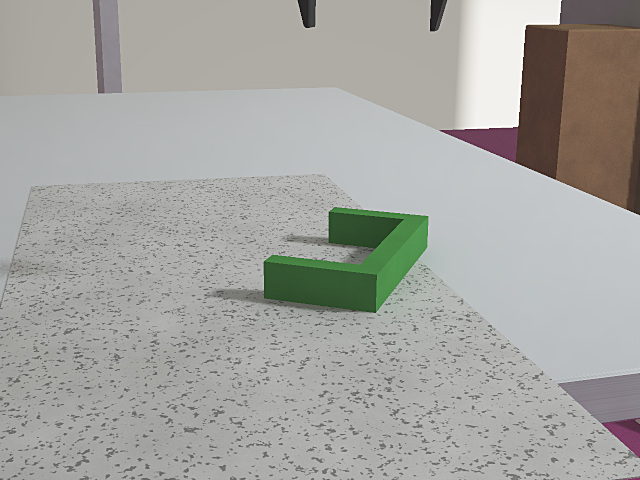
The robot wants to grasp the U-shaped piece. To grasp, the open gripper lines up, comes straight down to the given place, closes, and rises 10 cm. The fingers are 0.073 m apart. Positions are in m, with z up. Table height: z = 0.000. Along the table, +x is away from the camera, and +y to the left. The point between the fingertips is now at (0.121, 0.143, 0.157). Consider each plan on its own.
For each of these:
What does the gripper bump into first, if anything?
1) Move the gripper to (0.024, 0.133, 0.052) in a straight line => Nothing
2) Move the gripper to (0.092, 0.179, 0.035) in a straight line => Nothing
